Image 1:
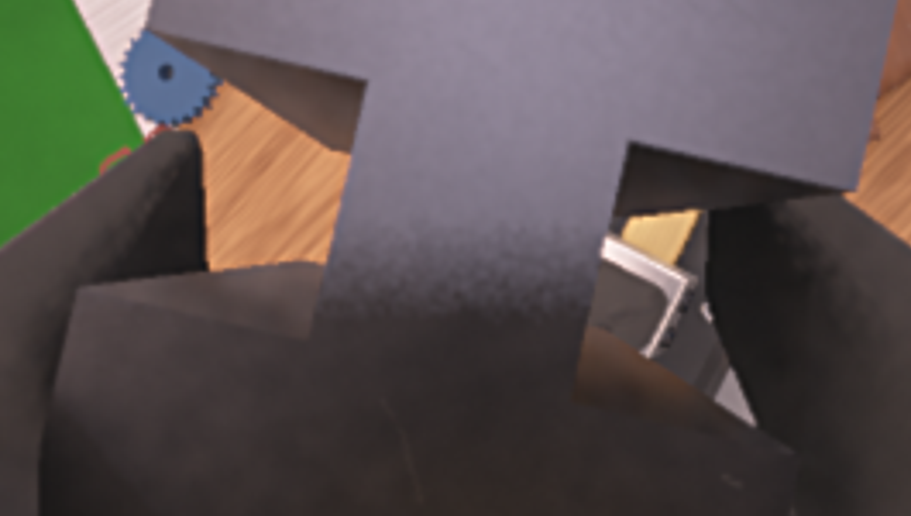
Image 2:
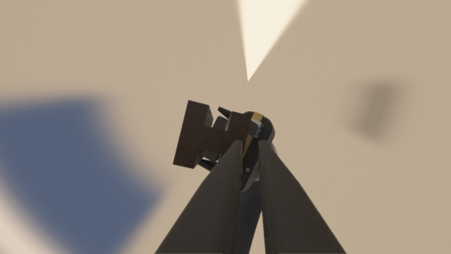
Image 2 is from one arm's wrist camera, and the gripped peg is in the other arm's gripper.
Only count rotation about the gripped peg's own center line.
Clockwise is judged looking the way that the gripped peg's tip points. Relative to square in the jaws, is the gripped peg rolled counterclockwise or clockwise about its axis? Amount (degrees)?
Clockwise, 13 degrees
